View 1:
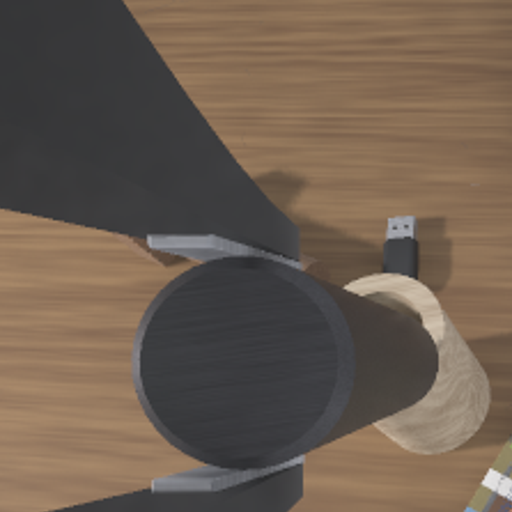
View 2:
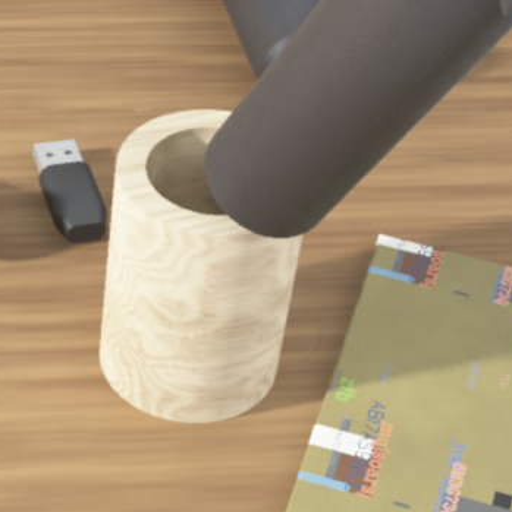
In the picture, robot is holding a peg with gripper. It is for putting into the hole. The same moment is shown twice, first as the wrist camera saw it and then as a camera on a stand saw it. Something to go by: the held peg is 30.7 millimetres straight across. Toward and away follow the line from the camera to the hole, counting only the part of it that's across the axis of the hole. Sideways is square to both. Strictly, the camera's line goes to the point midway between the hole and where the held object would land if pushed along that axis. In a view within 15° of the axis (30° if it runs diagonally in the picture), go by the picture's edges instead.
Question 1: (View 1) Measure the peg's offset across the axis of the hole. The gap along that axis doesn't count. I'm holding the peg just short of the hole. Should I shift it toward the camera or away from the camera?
I should shift it away from the camera.
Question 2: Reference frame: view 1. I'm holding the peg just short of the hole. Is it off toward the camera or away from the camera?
It's off toward the camera.
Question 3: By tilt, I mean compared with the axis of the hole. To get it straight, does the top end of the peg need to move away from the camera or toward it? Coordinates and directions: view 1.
Away
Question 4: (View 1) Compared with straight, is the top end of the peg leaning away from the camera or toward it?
Toward
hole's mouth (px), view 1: (375, 335)
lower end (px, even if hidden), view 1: (388, 361)
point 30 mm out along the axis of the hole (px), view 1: (335, 291)
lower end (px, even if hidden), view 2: (264, 181)
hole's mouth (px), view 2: (214, 170)
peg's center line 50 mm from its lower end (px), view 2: (367, 64)
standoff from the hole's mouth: 6 mm
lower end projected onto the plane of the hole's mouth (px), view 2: (260, 201)
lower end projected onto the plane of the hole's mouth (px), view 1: (395, 369)
